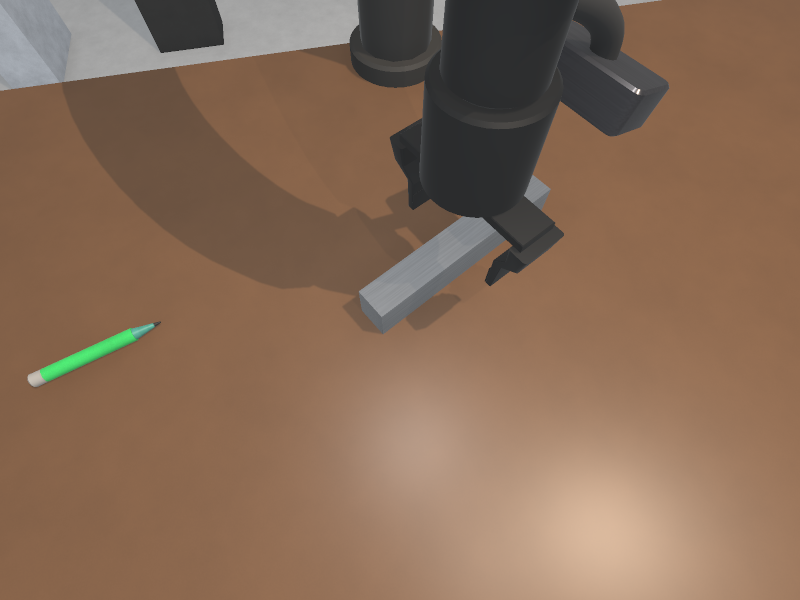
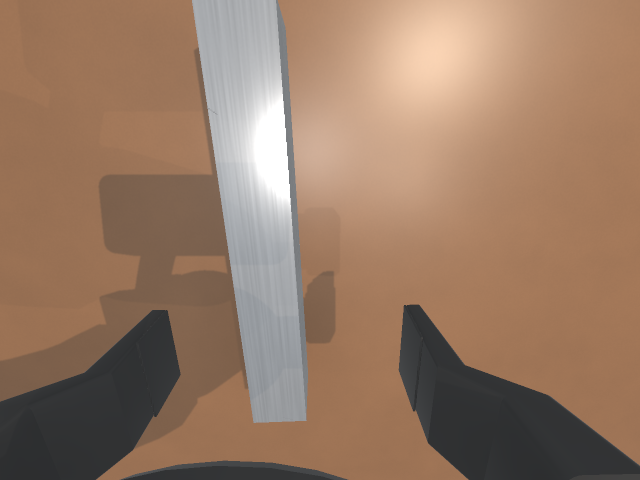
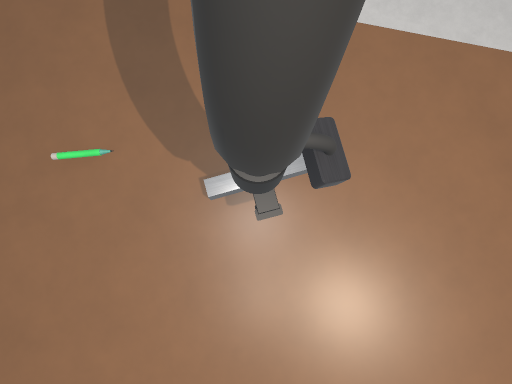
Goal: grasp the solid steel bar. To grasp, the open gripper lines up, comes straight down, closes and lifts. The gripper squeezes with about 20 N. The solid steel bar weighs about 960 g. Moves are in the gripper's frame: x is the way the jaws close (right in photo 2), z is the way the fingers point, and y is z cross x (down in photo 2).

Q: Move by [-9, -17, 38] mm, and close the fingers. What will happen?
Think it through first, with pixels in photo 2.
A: Open fingertips: [186, 248] and [355, 245]
Their height above the table: 23 mm
Way in: clear.
The fingers overlap it by 7 mm from their tips.
Width at the pads: 24 mm
Once gripped, the pads press on it head-on.
Weight: about 960 g
Center of mass: [268, 243], 2 mm horizontally from the middle of where it's gripped
The pads can hold that.
Answer: It's held firmly, and lifts cleanly.
